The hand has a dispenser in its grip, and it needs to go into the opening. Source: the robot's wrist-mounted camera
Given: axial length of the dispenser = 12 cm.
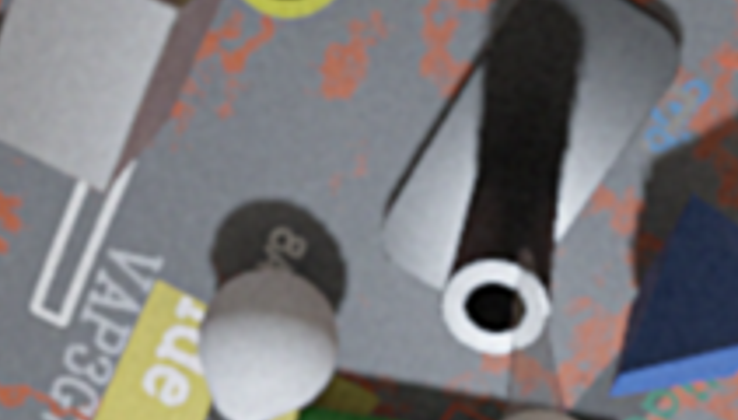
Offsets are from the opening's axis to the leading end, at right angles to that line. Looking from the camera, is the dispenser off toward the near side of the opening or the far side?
Near side
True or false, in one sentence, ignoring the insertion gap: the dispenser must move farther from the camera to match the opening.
True, it must move farther from the camera.
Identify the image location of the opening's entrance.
[494, 308]
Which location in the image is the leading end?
[524, 253]
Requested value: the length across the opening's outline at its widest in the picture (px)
66 px
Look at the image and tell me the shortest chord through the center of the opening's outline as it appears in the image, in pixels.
55 px
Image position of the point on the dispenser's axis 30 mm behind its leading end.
[532, 361]
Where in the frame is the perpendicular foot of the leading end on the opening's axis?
[493, 316]
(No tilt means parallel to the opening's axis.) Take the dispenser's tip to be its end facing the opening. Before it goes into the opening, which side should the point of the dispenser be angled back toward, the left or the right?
It should be angled back toward the right.
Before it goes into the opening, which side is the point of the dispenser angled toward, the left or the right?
It's angled toward the left.
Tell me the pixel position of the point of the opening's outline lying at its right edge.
[527, 313]
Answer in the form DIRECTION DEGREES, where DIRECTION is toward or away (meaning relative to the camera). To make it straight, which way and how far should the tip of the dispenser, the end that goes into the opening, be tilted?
away 8
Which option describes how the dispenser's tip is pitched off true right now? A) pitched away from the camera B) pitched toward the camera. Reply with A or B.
B
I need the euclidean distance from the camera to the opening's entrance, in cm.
22.5 cm
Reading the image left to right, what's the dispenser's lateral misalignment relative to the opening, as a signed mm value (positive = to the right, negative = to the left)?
+4 mm
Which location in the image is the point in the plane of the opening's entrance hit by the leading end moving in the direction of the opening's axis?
[525, 246]
